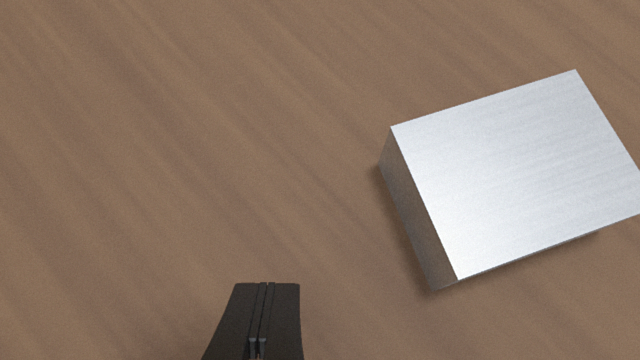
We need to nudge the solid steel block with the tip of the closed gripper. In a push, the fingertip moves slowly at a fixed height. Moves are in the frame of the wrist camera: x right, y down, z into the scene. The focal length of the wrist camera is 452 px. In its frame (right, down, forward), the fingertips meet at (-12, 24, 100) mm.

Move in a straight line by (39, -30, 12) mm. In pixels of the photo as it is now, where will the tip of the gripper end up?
(432, 156)

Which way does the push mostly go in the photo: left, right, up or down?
right

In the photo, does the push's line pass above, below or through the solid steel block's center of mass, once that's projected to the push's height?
Above it

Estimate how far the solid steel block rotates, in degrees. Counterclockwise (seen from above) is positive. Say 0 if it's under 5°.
-18

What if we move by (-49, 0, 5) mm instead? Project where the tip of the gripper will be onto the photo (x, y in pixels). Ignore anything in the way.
(62, 284)

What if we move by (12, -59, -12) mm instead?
(320, 4)
